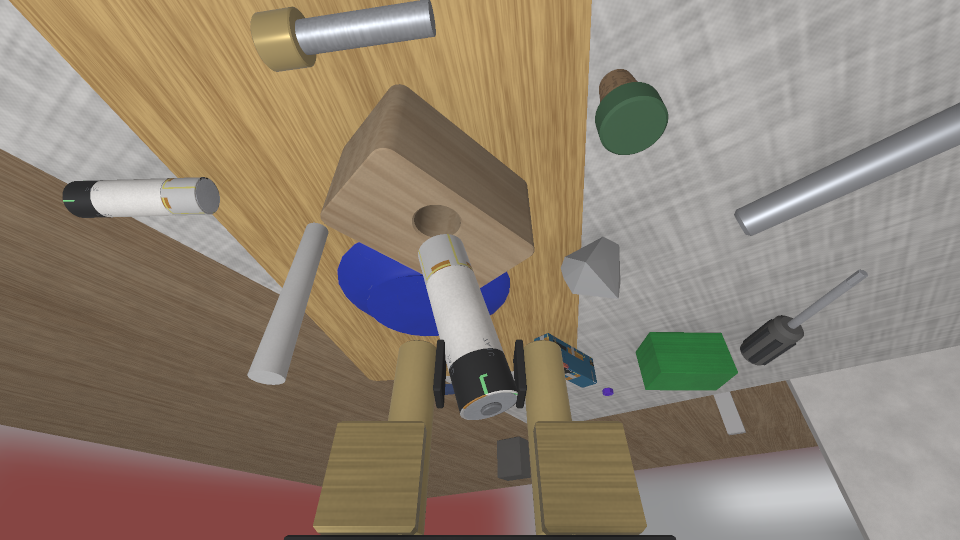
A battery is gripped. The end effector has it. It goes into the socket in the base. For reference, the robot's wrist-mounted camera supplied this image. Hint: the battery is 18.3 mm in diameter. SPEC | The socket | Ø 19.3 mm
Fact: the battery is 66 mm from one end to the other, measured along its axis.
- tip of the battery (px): (440, 250)
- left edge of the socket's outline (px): (413, 221)
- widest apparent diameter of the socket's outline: 47 px
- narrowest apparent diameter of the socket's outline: 33 px
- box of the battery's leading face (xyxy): [417, 233, 463, 266]
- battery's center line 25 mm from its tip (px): (456, 300)
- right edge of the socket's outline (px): (460, 225)
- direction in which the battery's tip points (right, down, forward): [-0.28, -0.73, 0.62]
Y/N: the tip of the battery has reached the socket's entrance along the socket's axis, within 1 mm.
no
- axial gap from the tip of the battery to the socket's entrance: 13.9 mm
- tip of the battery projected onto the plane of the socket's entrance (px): (442, 225)
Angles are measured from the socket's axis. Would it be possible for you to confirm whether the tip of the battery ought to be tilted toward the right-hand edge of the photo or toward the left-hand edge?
It ought to be tilted toward the right-hand edge.
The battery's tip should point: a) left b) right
b
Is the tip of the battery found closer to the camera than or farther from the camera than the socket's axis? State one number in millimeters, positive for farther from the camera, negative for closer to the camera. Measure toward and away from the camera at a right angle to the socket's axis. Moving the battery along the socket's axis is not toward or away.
0.7
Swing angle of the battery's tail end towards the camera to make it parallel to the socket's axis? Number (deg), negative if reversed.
-4
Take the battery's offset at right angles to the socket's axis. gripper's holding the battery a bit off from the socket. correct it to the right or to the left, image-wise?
to the left
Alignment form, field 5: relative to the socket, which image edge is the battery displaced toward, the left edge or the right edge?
Right edge
